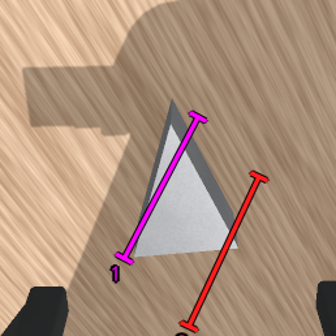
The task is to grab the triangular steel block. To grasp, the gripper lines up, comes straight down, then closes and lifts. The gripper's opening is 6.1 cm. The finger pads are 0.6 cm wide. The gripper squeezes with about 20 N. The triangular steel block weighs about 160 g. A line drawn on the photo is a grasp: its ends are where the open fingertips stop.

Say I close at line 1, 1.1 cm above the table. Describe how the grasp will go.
It's held firmly, and lifts cleanly.
